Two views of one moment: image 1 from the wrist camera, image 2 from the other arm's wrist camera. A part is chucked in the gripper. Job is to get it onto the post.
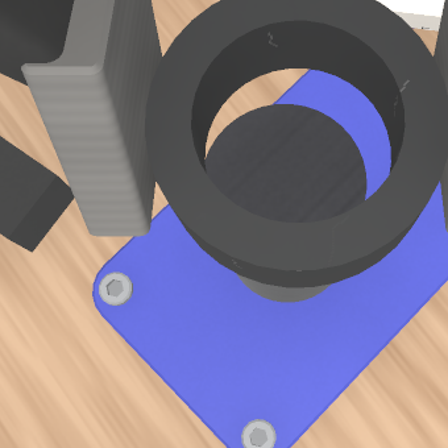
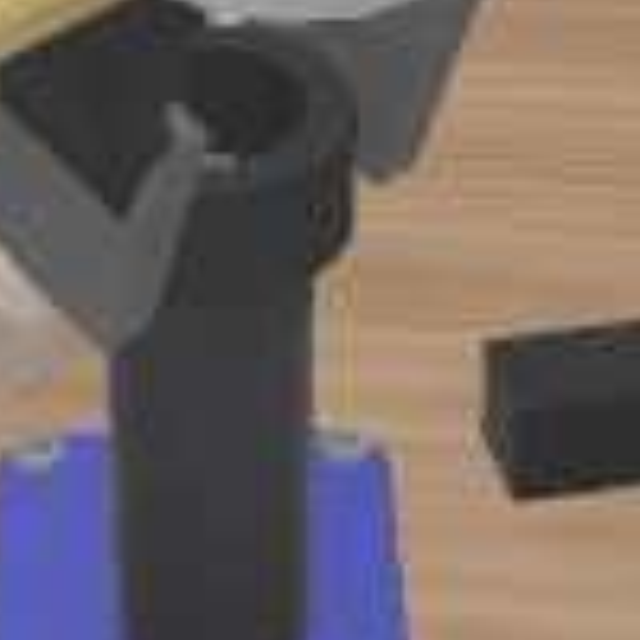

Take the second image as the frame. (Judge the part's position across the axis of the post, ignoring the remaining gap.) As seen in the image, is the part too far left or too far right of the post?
Too far left

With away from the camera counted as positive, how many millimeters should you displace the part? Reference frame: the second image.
1.8 mm

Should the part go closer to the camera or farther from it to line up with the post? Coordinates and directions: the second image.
Farther
